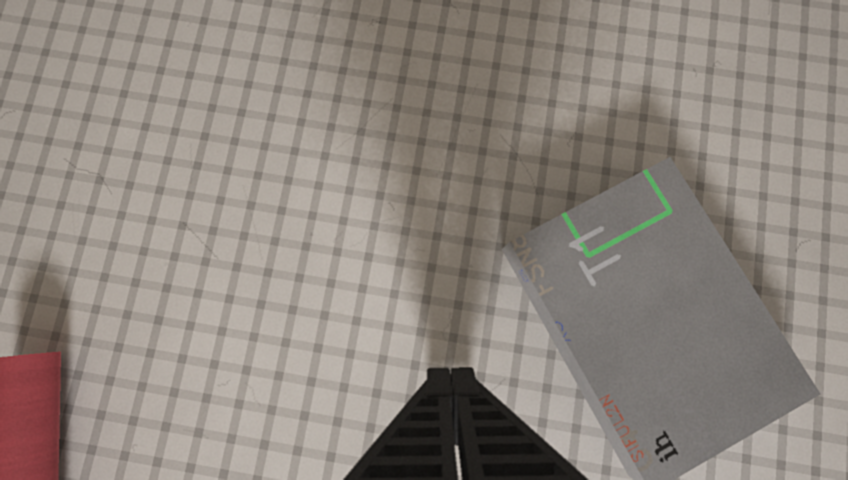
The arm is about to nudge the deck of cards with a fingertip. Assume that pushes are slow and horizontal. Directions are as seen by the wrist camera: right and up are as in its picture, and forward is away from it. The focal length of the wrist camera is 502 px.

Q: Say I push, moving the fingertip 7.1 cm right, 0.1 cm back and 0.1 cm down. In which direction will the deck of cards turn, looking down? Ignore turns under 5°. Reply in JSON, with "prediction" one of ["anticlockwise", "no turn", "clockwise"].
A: {"prediction": "anticlockwise"}

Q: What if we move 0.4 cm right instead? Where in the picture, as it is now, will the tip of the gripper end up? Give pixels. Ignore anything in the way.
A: (463, 390)
